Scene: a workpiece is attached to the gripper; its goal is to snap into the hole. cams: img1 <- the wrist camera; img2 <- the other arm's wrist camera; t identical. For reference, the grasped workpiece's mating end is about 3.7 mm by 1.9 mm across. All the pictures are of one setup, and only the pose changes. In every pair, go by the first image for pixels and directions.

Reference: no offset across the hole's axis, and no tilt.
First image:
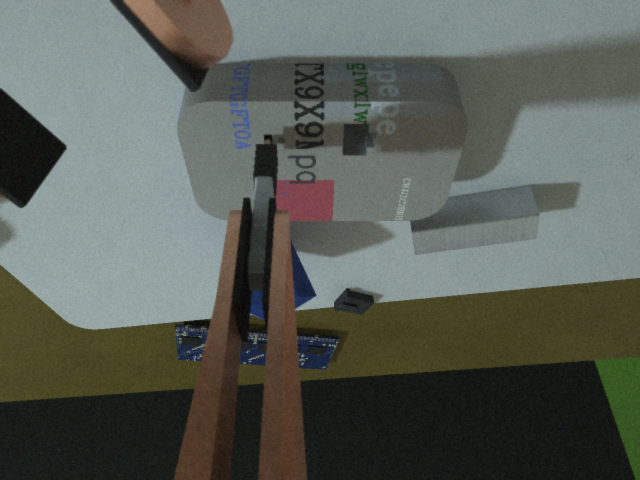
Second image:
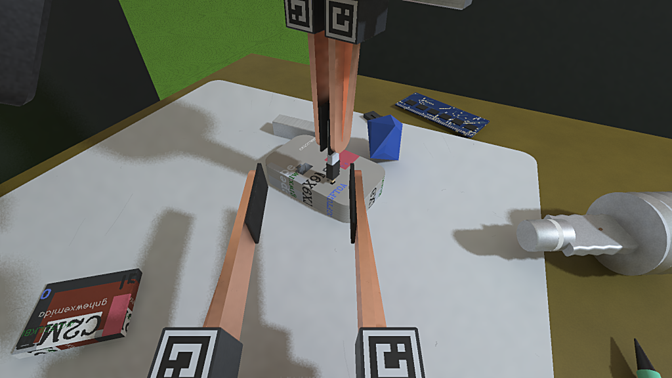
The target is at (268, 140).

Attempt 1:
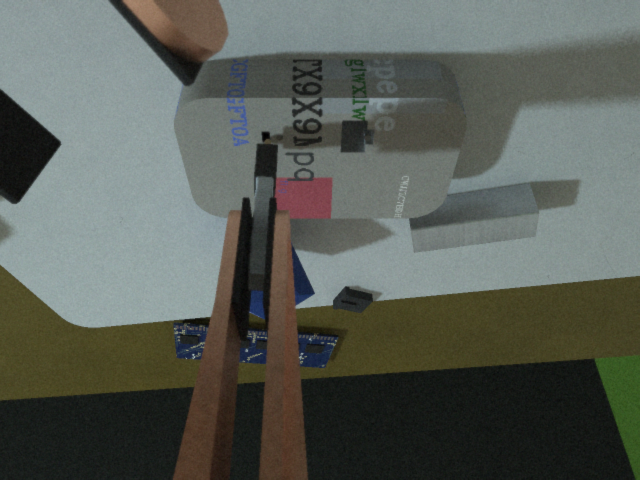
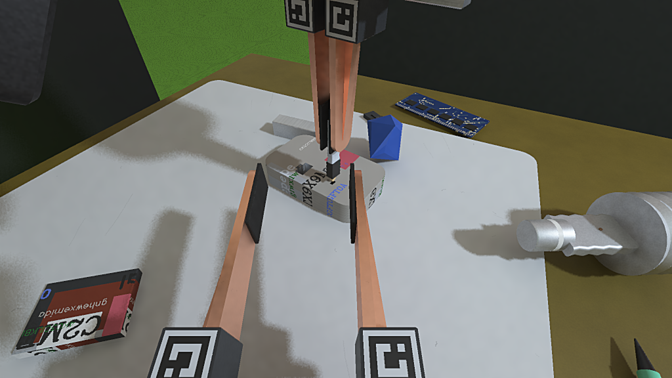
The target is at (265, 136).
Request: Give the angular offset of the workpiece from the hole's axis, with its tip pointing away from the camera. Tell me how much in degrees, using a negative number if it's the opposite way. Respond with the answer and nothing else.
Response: 0
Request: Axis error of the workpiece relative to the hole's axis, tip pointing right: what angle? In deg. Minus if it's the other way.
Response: 0
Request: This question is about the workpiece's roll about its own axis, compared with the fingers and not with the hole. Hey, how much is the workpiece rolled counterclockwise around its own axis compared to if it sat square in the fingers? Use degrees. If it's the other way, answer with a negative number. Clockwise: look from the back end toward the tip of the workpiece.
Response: -5
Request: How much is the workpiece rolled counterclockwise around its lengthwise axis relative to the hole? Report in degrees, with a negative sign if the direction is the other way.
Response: -5
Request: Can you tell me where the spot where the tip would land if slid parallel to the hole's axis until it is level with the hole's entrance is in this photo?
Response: (268, 140)
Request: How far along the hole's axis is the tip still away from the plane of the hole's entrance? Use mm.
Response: 0.6 mm

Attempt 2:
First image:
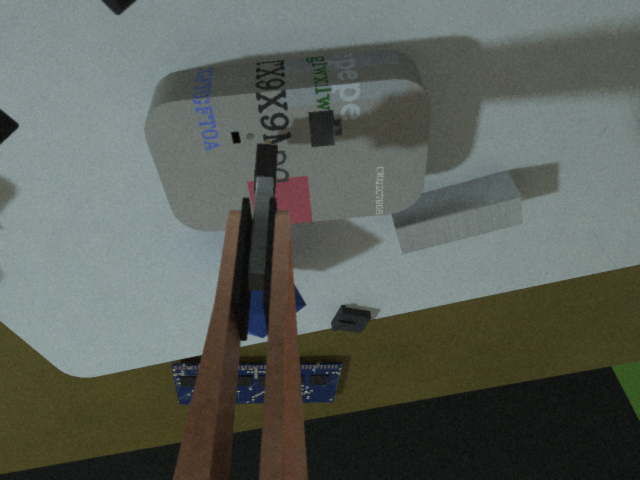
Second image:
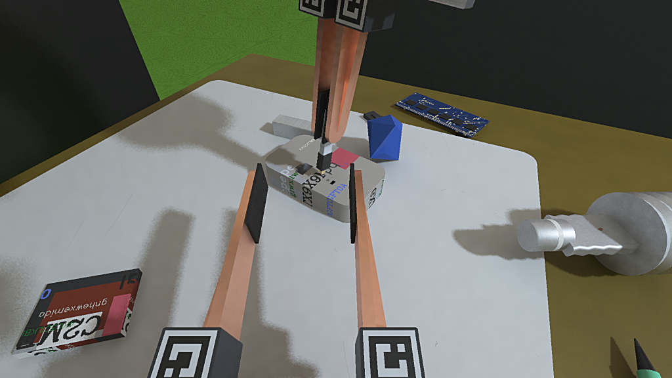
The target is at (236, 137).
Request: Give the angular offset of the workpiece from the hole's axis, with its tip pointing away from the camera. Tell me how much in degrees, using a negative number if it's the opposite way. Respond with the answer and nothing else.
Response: -8
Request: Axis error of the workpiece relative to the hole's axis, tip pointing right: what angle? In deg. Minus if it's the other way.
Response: 3
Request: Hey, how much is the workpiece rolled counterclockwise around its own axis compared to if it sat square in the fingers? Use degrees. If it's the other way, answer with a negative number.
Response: -5
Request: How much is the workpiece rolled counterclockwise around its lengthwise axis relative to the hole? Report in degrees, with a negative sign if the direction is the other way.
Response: -10
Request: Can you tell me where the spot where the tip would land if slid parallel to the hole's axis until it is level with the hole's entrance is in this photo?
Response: (268, 135)
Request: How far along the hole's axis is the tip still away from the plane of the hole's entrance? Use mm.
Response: 3.0 mm

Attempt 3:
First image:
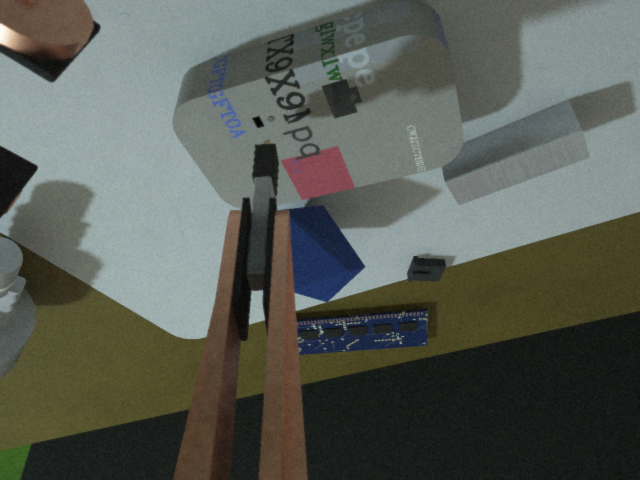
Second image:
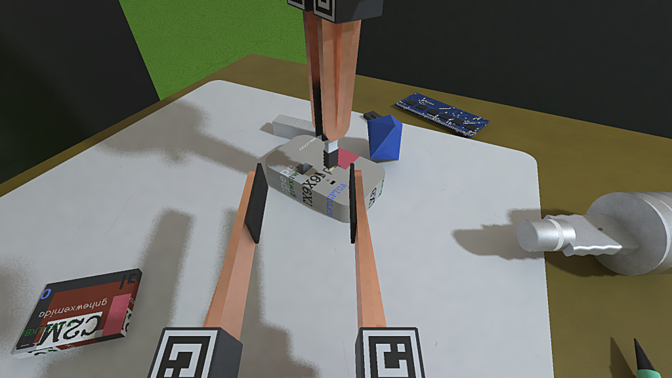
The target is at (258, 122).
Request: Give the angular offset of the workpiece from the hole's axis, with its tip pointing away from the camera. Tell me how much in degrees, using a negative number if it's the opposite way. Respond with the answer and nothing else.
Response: 0
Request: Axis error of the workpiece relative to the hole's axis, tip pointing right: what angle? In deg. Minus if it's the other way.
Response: 0
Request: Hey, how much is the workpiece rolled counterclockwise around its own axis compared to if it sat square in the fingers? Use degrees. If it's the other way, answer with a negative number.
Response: 4
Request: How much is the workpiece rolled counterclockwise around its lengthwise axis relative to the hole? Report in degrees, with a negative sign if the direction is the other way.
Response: -15
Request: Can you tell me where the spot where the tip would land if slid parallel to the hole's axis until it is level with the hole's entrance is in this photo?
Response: (269, 123)
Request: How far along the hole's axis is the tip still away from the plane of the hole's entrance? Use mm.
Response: 8.0 mm

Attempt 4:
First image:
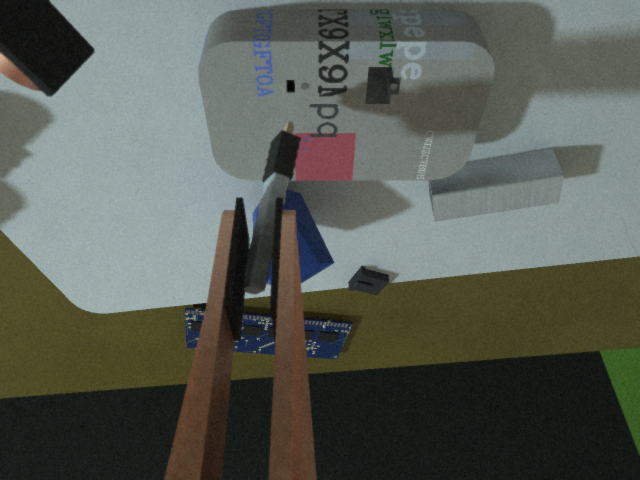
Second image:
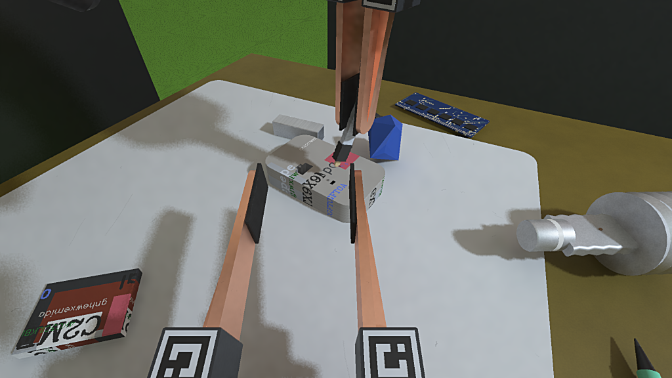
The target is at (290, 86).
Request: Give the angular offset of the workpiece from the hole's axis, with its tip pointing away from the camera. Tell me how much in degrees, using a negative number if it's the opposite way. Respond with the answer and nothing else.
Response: -20
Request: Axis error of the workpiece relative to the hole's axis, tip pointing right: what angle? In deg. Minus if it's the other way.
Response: 9
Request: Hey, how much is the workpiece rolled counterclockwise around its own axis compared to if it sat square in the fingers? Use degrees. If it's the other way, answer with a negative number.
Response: -26
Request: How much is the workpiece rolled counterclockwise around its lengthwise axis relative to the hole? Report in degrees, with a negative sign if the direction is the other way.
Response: -28
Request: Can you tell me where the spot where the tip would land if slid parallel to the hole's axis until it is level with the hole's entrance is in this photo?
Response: (290, 96)
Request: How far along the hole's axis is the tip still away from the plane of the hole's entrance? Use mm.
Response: 12.5 mm
